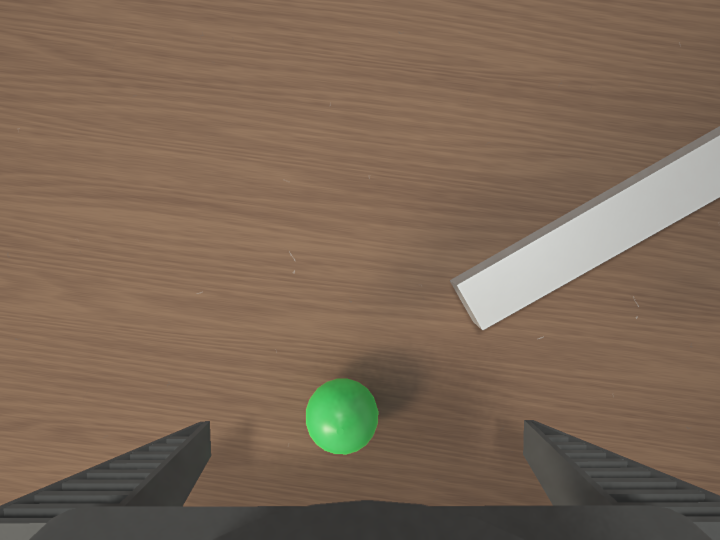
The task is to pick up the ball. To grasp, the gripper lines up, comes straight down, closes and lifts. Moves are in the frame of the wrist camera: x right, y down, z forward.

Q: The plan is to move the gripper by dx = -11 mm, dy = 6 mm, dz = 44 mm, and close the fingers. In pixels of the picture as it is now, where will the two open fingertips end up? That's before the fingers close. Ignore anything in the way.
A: (217, 413) and (458, 412)

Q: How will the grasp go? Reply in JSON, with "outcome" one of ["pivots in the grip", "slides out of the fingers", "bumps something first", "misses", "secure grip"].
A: {"outcome": "secure grip"}

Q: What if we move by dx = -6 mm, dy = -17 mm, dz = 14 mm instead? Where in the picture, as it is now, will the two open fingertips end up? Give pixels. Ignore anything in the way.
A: (206, 376) and (492, 374)
